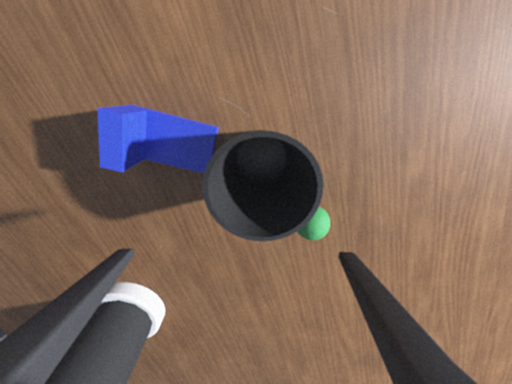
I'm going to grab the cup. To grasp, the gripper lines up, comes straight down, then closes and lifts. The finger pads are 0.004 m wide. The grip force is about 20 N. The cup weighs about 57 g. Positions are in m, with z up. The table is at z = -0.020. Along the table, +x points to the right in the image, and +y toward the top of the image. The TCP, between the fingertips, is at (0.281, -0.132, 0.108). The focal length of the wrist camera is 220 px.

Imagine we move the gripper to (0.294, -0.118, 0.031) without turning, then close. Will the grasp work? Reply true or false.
true
